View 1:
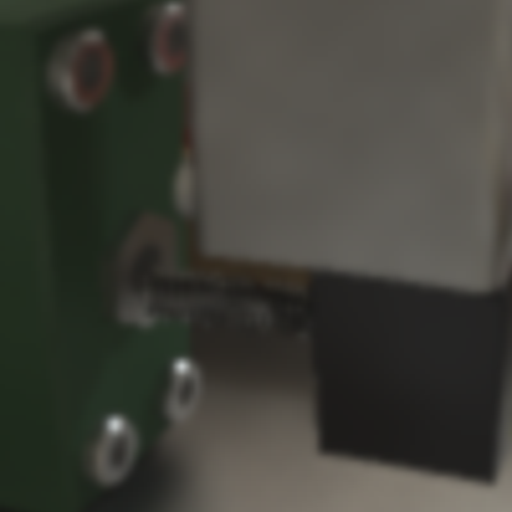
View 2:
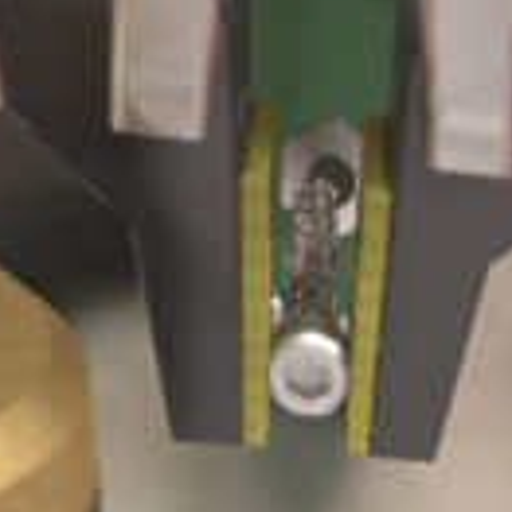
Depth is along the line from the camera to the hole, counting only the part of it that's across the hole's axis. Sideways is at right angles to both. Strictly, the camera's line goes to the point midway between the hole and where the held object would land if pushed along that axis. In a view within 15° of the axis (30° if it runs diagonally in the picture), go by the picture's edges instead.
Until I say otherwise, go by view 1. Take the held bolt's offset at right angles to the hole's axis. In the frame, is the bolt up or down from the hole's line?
It's down from the line in the frame.

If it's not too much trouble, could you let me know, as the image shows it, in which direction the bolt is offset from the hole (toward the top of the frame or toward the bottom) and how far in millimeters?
Toward the bottom of the frame, 2 mm

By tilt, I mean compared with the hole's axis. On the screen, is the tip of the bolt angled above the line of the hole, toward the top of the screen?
No

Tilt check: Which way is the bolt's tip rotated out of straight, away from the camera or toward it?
The tip is rotated 5° toward the camera.

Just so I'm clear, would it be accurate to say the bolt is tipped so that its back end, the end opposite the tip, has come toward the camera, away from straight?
No

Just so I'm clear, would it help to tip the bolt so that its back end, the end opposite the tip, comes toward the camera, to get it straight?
Yes
